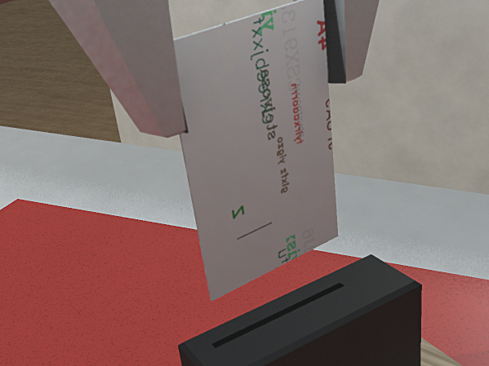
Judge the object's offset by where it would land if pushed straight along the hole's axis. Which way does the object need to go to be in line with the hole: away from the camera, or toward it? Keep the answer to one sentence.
It needs to go away from the camera.
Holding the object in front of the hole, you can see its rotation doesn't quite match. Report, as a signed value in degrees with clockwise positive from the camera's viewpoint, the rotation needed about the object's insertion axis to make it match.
+2 degrees
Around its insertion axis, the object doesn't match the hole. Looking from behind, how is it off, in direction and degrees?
Counter-clockwise by 2°
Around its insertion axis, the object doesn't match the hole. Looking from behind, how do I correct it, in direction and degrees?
Clockwise by 2°
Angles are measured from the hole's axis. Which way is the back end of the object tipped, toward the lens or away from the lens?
Toward the lens
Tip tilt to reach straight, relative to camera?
2° toward the camera.
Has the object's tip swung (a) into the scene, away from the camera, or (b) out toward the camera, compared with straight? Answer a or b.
a
